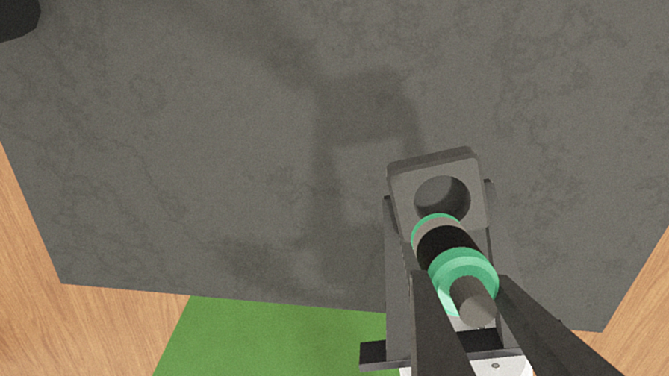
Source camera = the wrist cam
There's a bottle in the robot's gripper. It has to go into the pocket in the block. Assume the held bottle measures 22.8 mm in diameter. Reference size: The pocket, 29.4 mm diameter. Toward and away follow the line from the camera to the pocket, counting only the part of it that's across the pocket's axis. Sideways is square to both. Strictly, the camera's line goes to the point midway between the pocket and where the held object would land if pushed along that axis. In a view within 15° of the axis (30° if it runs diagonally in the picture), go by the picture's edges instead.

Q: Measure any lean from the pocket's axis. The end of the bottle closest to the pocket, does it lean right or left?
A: It leans left.
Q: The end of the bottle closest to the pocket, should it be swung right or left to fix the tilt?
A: It should be swung right.
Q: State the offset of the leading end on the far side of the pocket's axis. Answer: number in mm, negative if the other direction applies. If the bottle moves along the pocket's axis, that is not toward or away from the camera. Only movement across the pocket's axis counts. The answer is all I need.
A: -3
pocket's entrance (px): (442, 201)
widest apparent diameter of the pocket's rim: 57 px
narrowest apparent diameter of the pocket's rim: 51 px
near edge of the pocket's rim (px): (433, 176)
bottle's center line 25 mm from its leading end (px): (451, 263)
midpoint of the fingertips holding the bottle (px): (456, 279)
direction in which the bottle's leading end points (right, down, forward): [0.00, -0.29, 0.96]
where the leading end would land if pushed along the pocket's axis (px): (426, 201)
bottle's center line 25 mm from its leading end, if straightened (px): (445, 266)
